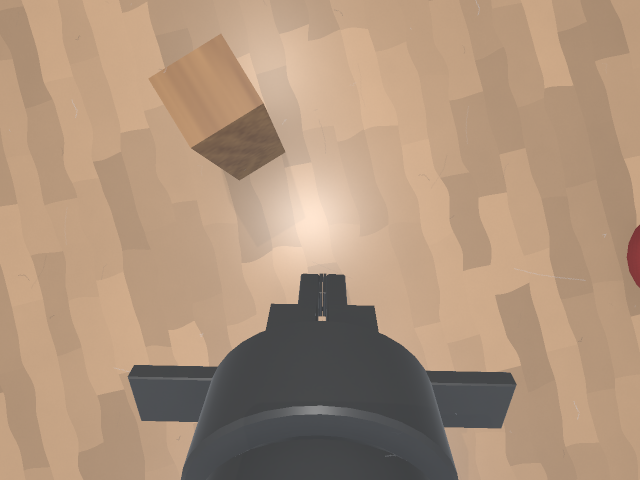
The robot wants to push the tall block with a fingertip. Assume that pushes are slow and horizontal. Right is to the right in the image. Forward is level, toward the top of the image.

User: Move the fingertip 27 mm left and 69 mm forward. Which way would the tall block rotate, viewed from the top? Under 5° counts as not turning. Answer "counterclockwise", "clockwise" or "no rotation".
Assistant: counterclockwise
